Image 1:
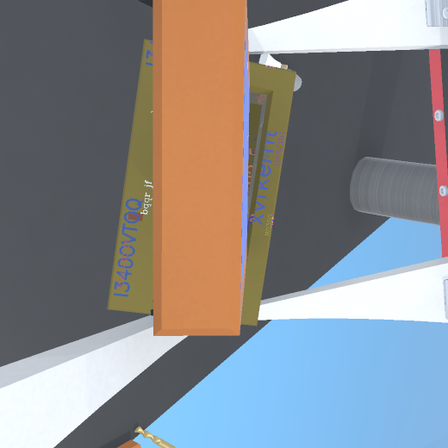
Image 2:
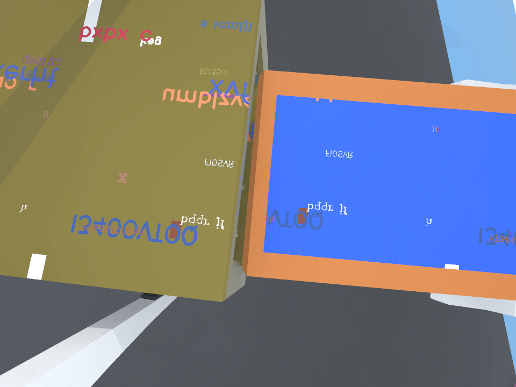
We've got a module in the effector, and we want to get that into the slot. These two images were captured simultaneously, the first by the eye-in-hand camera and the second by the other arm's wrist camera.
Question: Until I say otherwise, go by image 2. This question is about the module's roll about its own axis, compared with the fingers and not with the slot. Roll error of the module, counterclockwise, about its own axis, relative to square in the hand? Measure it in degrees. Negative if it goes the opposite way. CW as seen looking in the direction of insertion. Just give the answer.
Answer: -2.1
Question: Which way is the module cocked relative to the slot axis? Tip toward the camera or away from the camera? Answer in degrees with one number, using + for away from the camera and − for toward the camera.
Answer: -3.4
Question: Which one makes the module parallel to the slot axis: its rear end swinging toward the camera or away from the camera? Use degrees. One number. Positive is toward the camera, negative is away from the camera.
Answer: 3.4
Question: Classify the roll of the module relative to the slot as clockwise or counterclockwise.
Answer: counterclockwise
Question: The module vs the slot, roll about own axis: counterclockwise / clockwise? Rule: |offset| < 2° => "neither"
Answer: counterclockwise
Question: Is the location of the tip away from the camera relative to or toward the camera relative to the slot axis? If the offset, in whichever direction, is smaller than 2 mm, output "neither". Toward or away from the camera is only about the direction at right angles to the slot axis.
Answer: neither
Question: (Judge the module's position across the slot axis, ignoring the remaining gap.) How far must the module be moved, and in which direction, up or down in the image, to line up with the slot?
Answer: 4.9 mm up
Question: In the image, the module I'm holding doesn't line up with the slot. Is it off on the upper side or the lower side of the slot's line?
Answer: lower
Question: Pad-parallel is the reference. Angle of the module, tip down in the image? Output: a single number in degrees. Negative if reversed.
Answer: 0.2
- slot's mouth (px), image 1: (223, 185)
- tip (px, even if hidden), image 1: (226, 168)
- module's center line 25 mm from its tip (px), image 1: (221, 166)
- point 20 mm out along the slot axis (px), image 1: (223, 185)
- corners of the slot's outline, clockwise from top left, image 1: (207, 82), (267, 94), (238, 285), (179, 277)
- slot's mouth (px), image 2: (250, 155)
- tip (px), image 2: (251, 173)
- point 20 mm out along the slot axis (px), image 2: (325, 161)
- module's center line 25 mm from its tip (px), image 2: (344, 181)
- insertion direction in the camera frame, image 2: [-0.99, -0.10, 0.08]
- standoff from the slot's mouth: 0.7 mm
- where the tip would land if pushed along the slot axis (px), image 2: (248, 173)
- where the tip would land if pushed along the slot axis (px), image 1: (226, 168)
